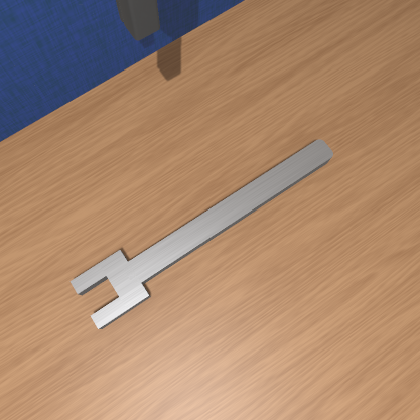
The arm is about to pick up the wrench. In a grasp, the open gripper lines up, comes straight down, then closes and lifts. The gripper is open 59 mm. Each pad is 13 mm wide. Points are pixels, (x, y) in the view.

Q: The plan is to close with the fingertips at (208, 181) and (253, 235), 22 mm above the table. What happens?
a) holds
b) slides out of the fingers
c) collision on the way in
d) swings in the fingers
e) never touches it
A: e
